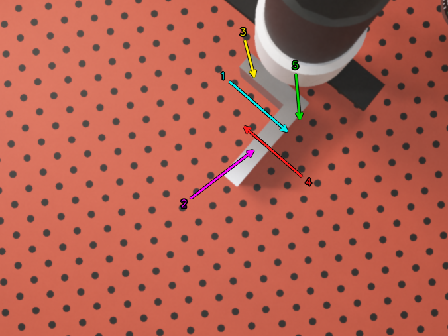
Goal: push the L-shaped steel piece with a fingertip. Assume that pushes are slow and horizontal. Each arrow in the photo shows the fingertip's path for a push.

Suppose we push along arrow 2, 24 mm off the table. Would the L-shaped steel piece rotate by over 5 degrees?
Yes
